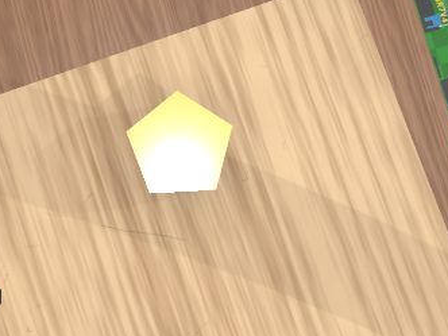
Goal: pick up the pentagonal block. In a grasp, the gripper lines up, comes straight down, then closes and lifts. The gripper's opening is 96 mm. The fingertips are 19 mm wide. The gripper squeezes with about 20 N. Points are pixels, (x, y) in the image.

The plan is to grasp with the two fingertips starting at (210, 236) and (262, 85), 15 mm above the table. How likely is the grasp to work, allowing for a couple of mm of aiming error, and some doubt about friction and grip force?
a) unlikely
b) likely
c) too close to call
a
